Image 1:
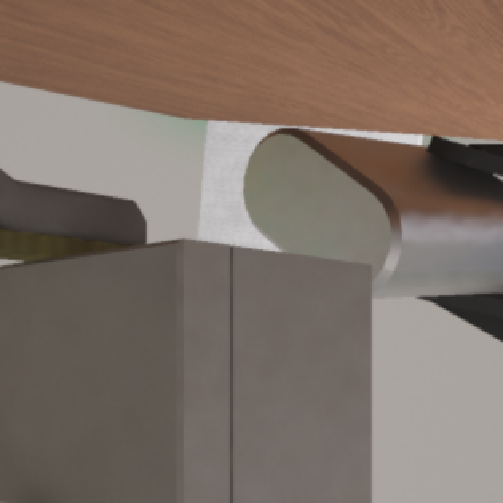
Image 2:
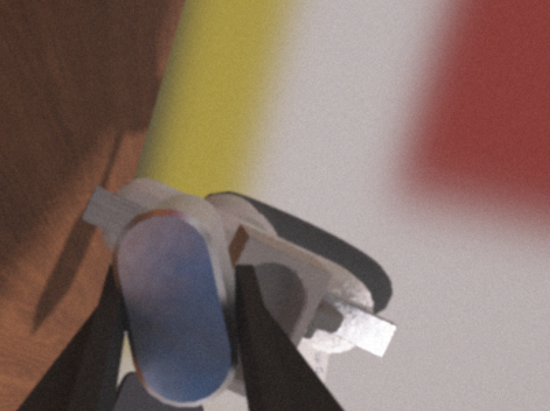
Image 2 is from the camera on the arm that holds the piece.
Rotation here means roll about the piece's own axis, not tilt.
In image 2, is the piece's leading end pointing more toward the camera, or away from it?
Away
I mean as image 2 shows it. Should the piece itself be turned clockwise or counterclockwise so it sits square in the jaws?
Clockwise
